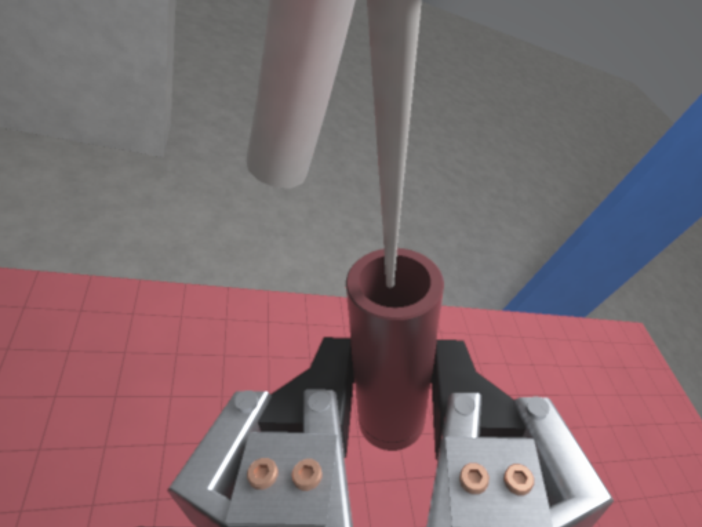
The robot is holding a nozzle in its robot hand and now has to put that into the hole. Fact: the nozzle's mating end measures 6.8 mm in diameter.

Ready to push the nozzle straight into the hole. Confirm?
Yes. It's lined up and straight, so push it straight in.

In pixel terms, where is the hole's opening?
[394, 280]

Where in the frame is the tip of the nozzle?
[389, 284]

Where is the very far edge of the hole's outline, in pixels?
[395, 254]

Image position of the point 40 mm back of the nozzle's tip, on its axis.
[392, 88]

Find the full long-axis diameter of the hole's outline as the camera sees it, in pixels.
72 px

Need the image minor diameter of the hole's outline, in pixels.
53 px

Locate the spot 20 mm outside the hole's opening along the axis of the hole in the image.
[396, 200]

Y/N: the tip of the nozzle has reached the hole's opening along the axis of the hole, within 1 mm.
Yes

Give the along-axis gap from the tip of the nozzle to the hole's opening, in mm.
0 mm

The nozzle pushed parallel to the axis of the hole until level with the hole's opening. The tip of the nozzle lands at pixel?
[389, 285]
